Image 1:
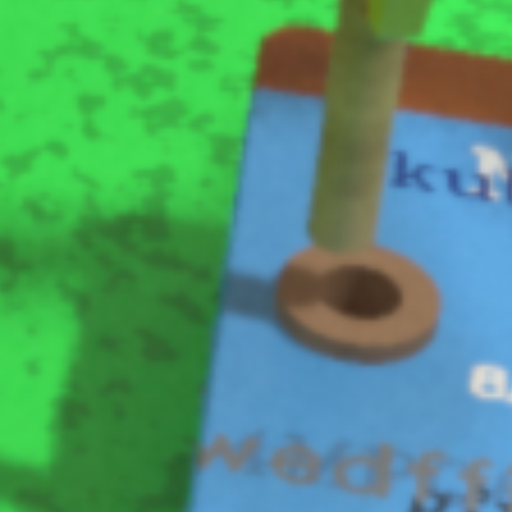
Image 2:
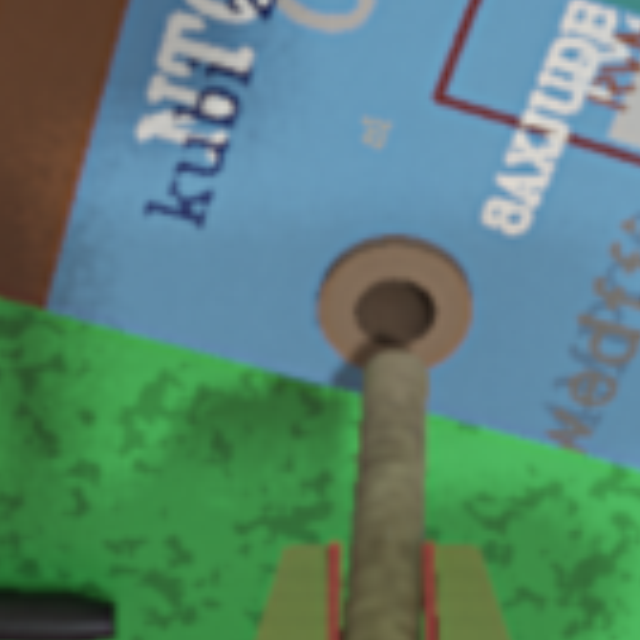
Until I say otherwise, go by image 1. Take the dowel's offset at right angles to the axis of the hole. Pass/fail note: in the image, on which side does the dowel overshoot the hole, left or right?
Left

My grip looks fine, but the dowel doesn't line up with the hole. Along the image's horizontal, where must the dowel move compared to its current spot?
To the right of it.

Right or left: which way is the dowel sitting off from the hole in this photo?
left

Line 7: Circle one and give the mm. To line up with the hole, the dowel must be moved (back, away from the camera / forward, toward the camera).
Back, away from the camera, 1 mm

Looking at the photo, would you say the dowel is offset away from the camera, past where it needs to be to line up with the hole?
No
